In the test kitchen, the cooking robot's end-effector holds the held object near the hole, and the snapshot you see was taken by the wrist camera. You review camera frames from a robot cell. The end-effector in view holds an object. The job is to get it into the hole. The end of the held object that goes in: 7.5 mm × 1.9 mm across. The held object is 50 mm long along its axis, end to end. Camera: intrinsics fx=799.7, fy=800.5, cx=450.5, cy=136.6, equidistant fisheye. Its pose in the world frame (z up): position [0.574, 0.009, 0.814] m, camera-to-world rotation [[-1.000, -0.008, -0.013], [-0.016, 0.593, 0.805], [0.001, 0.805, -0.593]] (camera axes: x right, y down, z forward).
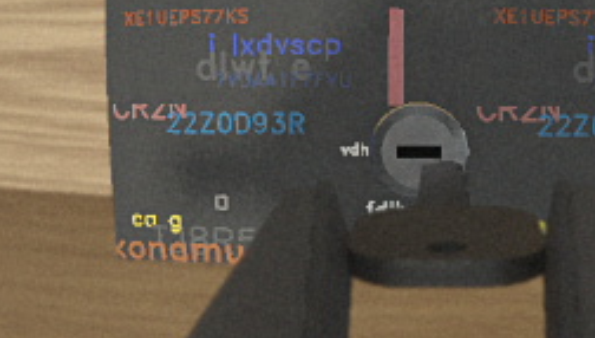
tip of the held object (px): [446, 167]
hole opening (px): [418, 152]
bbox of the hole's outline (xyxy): [396, 145, 441, 158]
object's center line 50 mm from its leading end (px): [446, 273]
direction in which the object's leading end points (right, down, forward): [-0.01, -0.17, 0.99]
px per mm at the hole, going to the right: 5.5
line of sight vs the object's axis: 11.8°
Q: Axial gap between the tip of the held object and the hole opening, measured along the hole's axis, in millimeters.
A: Unclear from nearly end-on: roughly 16 to 31 mm. A look from the side would help.
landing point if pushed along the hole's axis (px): [445, 147]
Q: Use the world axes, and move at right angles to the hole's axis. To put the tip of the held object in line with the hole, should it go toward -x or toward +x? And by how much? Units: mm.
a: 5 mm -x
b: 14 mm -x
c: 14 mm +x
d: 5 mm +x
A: d
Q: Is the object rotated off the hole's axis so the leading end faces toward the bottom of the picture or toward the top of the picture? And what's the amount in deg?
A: up, 1.0°
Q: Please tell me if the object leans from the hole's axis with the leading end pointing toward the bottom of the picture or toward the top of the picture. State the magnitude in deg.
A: up, 1.0°
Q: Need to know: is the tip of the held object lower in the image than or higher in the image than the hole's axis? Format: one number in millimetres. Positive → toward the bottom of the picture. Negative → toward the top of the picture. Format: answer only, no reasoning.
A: -1
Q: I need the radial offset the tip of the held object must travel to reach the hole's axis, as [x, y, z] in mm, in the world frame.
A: [4.9, 0.6, 0.6]
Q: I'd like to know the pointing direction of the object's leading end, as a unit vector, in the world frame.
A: [-0.01, 0.69, -0.72]
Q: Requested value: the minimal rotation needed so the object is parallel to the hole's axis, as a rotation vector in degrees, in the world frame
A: [1, 0, 0]
